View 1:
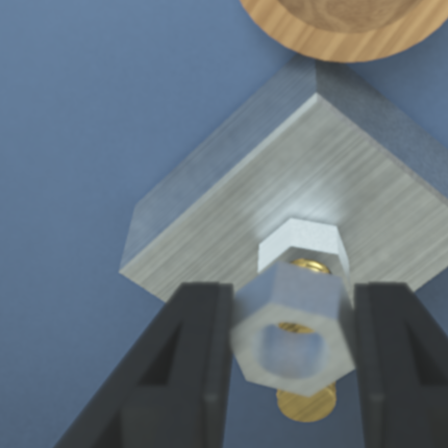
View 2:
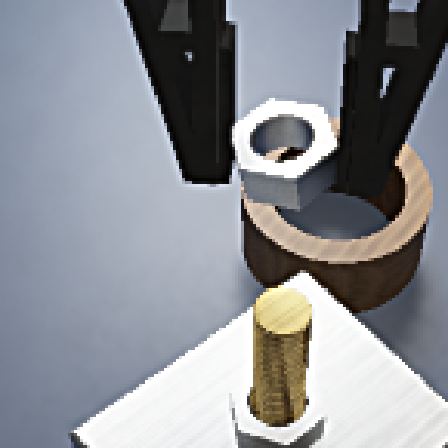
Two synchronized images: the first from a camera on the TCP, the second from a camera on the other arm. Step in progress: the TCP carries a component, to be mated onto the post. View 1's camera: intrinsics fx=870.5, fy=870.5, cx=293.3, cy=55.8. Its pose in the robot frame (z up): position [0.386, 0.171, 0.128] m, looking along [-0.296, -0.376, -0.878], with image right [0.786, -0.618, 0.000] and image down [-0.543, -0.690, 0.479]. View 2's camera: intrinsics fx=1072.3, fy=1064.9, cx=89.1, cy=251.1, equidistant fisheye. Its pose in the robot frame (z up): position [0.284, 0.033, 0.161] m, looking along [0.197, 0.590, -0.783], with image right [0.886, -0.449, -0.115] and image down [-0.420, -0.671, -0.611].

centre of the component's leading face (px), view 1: [297, 306]
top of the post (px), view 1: [306, 403]
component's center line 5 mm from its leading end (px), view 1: [292, 338]
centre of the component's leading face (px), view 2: [287, 171]
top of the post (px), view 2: [283, 310]
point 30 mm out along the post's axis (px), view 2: [290, 147]
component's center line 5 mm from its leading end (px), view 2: [283, 146]
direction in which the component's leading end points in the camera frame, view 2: [0.24, 0.61, 0.76]
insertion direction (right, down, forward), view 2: [0.12, 0.61, 0.78]
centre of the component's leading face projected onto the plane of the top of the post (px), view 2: [287, 187]
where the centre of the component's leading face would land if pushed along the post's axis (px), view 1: [297, 286]

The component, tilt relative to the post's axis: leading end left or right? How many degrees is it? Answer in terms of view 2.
right, 7°

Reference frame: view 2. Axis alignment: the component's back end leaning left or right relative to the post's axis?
left

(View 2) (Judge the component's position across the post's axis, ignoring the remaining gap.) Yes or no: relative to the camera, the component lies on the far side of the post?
Yes

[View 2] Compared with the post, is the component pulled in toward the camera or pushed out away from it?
Pushed out
